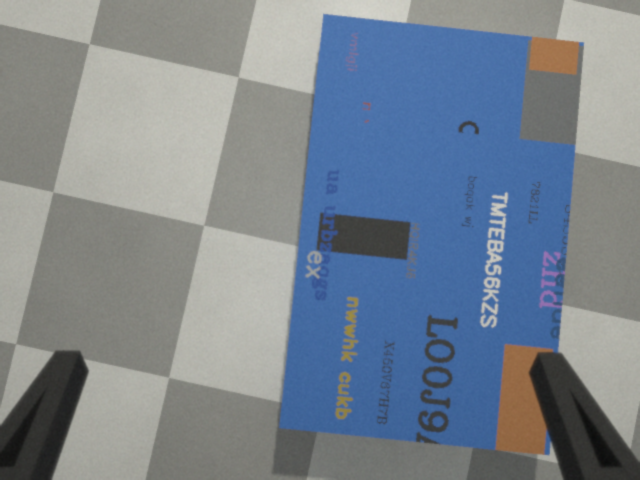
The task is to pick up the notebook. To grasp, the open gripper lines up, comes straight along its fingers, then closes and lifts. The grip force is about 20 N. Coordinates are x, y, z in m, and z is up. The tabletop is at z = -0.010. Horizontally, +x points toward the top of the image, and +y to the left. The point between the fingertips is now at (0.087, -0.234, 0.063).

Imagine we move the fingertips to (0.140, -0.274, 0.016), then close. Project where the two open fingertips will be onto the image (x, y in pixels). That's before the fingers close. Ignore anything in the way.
(291, 150) and (602, 152)

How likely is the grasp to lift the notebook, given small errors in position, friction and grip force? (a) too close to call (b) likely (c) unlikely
c
